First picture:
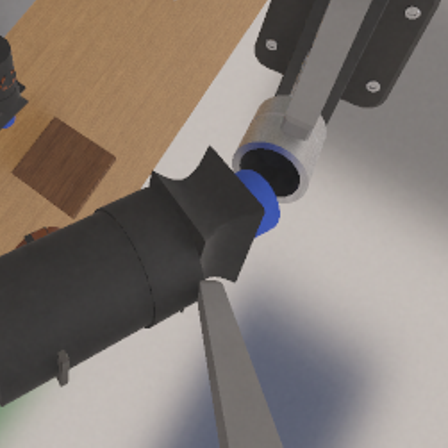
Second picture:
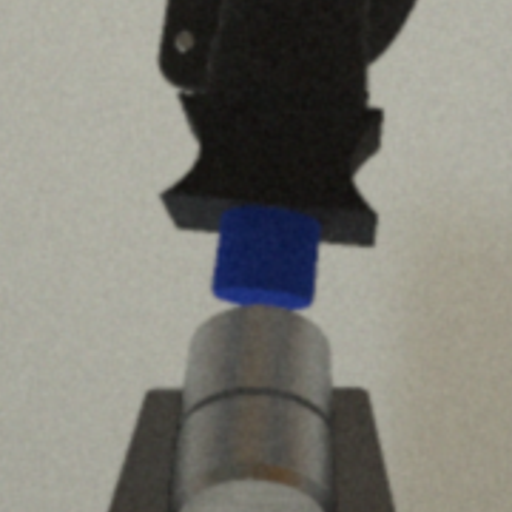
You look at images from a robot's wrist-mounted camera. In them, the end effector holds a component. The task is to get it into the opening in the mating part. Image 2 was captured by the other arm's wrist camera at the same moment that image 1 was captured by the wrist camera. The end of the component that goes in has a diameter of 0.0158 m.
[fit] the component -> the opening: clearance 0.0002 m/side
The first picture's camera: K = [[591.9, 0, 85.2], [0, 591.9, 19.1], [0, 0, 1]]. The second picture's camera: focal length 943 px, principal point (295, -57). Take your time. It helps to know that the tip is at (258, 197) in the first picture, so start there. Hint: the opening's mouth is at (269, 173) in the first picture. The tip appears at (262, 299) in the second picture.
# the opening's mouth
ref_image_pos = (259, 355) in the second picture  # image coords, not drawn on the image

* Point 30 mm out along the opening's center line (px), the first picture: (233, 255)
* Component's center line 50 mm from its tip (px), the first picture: (86, 284)
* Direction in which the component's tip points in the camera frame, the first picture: [0.88, -0.27, 0.40]
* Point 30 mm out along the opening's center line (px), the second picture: (266, 205)
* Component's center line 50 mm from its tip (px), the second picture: (295, 7)
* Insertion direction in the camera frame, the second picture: [0.00, 0.46, -0.89]
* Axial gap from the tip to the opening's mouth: 10.0 mm
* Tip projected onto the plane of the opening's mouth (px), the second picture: (259, 355)
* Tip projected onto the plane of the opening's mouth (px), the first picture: (269, 173)
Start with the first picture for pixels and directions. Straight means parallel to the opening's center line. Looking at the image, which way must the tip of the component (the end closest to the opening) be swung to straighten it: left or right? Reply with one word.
left
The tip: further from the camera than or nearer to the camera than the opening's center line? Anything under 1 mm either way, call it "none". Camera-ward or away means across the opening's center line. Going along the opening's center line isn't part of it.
none
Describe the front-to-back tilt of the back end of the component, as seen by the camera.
Leaning away from the camera
